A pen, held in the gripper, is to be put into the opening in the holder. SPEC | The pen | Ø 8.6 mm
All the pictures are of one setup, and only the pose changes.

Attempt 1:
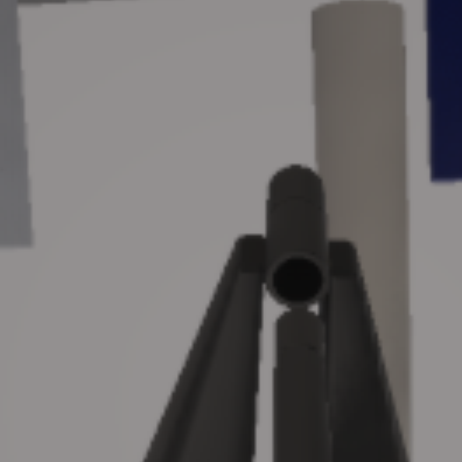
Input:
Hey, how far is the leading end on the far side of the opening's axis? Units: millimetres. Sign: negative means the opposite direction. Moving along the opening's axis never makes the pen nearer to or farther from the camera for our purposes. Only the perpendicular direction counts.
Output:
0
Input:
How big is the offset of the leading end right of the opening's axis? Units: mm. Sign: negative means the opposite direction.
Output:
0
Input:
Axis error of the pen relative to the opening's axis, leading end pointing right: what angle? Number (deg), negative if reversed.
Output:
0
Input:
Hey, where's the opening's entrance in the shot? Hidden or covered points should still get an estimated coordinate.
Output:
[297, 280]
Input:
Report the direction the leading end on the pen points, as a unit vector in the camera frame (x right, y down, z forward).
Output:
[-0.02, -0.54, 0.84]

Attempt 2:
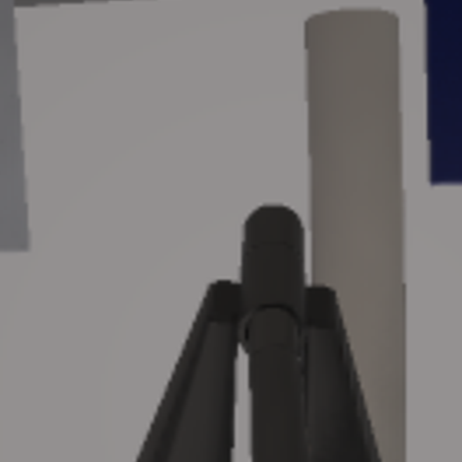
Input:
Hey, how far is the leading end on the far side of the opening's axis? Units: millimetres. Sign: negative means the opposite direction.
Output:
-1
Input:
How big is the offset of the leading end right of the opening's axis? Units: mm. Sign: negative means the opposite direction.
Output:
0
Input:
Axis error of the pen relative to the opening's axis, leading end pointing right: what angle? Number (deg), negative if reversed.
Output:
-2
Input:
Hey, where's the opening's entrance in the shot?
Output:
[271, 333]
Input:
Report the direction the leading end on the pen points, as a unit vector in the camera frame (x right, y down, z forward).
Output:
[-0.06, -0.54, 0.84]

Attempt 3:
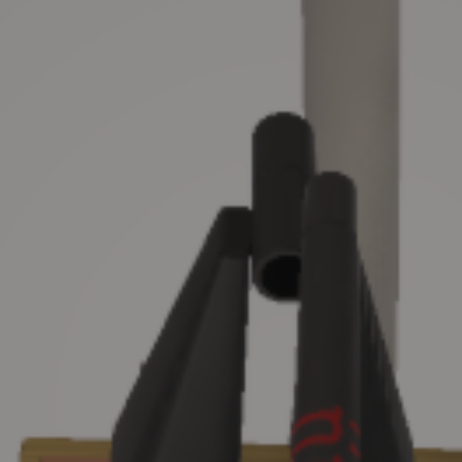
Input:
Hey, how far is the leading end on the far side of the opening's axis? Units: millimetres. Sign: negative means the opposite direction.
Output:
-18
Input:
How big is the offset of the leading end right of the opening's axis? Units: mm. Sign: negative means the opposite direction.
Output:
8
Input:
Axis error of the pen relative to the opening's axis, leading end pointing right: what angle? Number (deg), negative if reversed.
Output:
3
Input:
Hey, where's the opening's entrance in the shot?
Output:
[287, 277]
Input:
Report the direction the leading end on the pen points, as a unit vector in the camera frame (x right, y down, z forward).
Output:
[0.02, -0.71, 0.70]

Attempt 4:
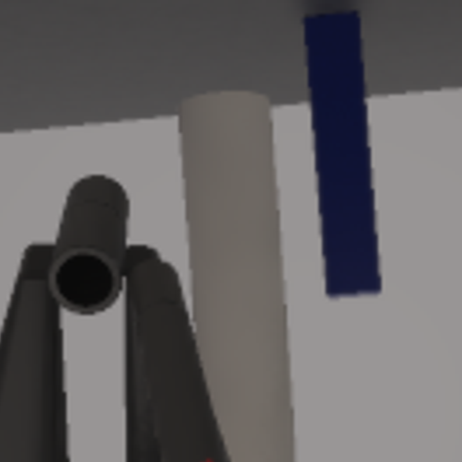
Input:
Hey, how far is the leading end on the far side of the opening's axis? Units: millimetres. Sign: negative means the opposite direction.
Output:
-2
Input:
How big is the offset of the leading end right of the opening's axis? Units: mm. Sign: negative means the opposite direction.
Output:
11
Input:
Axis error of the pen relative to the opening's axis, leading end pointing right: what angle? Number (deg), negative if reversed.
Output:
-8
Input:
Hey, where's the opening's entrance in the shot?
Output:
[84, 280]
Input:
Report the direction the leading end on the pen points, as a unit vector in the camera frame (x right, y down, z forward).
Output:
[-0.22, -0.60, 0.77]

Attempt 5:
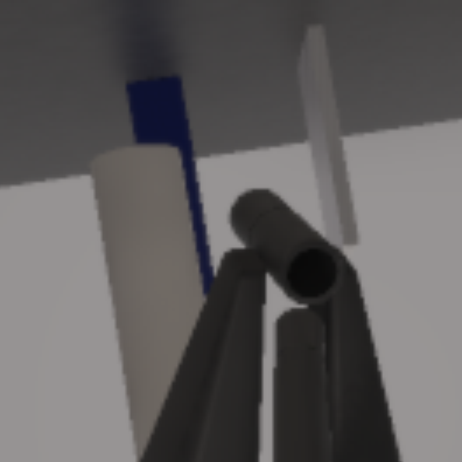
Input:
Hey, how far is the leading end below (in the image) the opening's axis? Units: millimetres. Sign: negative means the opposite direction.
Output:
5
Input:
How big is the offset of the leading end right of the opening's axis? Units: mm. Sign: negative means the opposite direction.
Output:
-6
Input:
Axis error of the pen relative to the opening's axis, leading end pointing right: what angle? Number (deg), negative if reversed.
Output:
14
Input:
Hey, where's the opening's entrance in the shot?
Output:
[312, 273]
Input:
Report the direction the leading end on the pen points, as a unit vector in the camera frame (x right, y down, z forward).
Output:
[-0.02, -0.54, 0.84]
